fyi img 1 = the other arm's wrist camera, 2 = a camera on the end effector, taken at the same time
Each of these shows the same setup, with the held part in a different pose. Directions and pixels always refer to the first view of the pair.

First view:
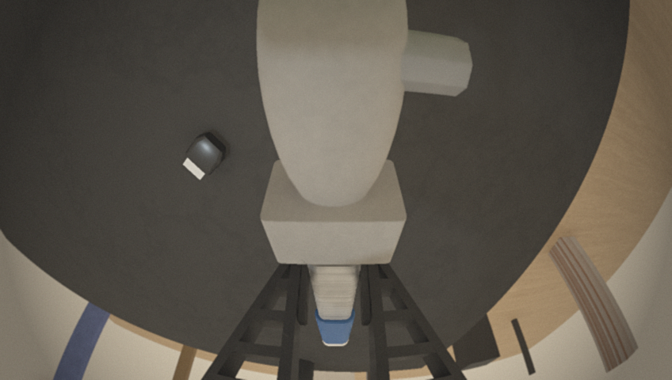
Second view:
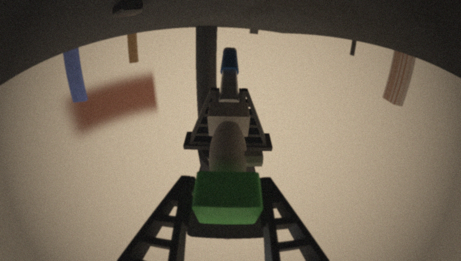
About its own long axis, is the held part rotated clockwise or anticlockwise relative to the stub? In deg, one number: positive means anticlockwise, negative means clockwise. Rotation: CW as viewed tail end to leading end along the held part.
0
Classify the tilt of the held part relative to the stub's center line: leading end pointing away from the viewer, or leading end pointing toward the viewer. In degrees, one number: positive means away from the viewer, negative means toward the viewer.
0
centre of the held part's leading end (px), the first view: (333, 233)
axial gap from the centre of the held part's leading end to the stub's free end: 12 mm

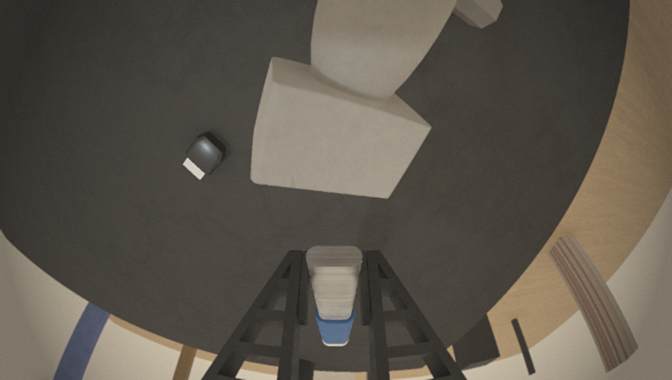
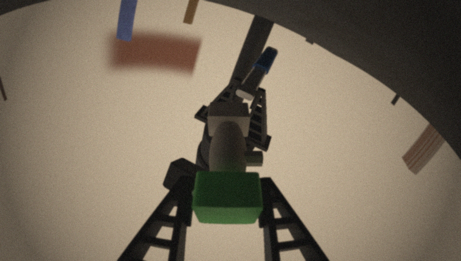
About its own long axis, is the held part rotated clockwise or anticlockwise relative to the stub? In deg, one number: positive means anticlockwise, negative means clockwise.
13
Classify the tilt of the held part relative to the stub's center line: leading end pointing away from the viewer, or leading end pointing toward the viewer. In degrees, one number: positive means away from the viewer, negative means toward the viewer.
-6
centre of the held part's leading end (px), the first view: (318, 163)
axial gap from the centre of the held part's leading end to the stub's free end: 31 mm

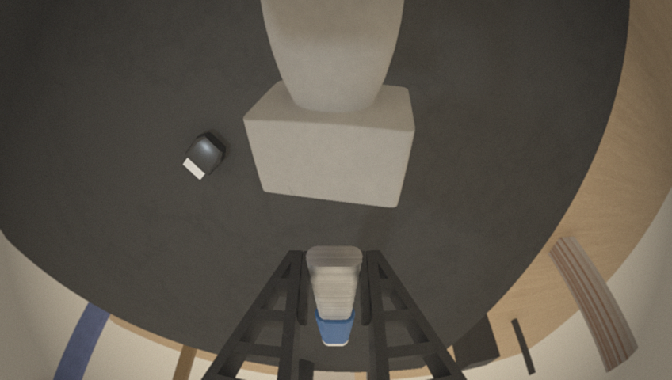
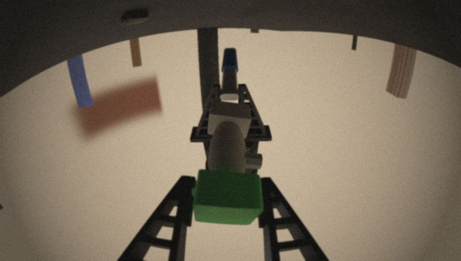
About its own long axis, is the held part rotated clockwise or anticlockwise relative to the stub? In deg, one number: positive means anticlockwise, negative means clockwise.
-10
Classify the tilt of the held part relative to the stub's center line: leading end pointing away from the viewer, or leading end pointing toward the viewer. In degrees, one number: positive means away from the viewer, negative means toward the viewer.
0
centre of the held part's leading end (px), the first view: (334, 170)
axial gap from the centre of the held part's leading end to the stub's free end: 28 mm

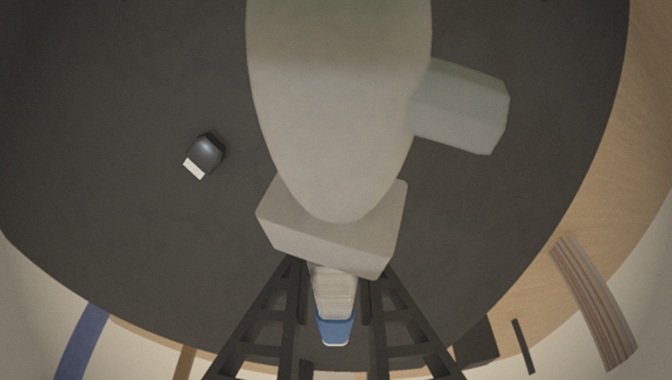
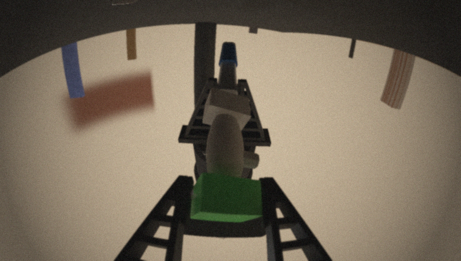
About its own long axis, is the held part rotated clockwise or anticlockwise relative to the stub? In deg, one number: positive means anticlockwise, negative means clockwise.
-18
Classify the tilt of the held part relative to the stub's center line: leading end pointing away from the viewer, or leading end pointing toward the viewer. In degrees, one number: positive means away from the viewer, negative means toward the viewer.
9
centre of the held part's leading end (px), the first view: (333, 234)
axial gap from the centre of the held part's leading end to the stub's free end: 11 mm

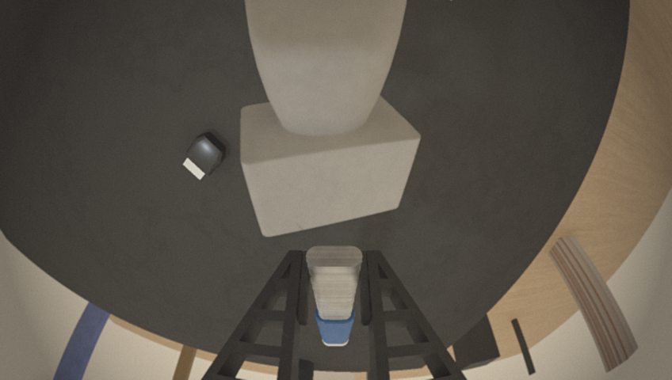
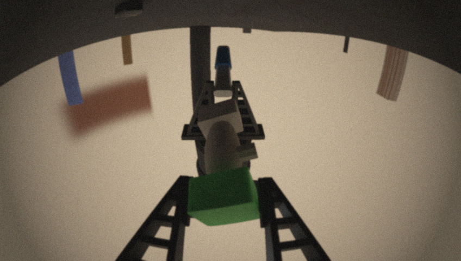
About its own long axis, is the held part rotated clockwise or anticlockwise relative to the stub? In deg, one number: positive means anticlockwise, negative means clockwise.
18
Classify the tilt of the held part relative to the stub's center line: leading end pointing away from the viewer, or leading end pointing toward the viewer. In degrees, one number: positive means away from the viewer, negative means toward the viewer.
0
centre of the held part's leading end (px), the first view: (323, 190)
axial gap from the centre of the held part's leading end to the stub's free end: 27 mm
